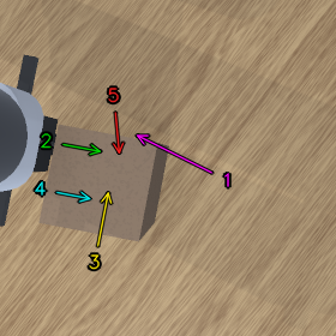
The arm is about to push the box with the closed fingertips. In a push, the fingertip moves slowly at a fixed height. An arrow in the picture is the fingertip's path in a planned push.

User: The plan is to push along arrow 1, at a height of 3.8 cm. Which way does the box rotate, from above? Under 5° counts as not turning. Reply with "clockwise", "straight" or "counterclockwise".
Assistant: counterclockwise
